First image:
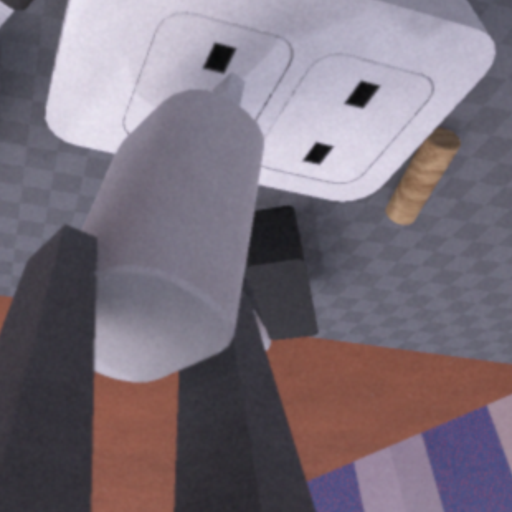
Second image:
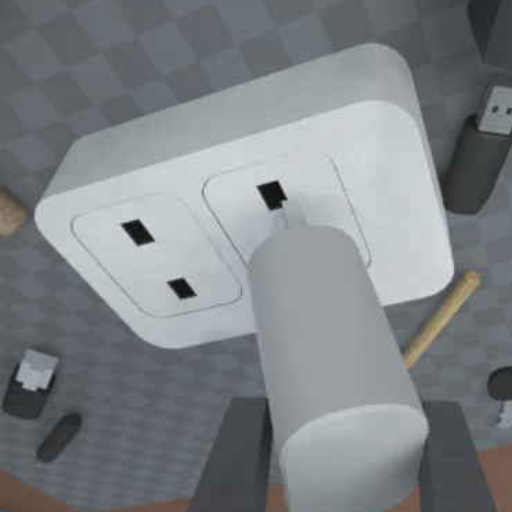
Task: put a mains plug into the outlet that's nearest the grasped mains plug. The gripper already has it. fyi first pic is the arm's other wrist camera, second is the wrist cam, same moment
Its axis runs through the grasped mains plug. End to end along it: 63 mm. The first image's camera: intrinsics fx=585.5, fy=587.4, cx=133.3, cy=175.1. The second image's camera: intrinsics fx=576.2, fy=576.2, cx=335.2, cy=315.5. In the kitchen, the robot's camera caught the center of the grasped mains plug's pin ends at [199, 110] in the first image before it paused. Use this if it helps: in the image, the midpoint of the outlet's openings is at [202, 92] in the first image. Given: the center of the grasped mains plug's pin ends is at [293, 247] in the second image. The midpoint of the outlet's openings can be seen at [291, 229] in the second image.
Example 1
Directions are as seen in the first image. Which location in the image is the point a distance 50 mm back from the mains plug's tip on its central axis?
[149, 272]

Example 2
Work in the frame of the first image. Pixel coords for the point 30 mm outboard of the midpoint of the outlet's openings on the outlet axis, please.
[209, 183]

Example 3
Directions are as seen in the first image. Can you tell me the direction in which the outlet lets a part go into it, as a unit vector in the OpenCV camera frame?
[0.03, -0.75, 0.67]

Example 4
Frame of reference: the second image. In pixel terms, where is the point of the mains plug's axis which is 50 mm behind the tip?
[339, 412]

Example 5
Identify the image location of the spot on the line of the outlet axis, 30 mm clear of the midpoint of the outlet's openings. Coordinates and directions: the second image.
[281, 319]

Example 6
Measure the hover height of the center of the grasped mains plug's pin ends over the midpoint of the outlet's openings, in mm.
7.1 mm

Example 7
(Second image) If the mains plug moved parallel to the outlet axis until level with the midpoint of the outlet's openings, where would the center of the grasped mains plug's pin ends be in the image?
[295, 228]

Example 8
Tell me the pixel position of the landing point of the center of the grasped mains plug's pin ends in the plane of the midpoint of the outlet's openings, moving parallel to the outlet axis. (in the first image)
[198, 91]

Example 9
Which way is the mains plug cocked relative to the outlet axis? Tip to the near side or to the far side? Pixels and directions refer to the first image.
Far side

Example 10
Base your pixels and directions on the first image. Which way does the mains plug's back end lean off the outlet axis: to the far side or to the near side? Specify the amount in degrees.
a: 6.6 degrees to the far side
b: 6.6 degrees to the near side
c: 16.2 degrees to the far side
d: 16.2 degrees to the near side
b

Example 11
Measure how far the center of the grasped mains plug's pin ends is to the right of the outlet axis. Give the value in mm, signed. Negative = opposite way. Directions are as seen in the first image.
-1.1

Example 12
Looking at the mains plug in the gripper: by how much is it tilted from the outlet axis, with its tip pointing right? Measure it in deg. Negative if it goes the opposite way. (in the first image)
12.7

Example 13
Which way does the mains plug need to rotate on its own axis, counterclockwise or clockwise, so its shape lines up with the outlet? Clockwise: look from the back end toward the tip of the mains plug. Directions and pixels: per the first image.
Counterclockwise

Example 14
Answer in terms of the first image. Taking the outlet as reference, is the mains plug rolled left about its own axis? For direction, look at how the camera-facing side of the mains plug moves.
No

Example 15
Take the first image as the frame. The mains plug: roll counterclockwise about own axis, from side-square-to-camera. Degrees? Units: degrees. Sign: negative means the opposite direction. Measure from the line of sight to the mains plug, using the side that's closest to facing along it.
-25.9

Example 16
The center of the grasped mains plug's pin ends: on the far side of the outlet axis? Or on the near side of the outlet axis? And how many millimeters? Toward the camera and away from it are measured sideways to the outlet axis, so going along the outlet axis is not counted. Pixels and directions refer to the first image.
Near side, 0.5 mm

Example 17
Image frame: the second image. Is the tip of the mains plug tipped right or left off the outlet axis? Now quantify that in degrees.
Left, 13.1 degrees

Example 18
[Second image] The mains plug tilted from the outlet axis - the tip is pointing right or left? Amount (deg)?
Left, 13.1 degrees
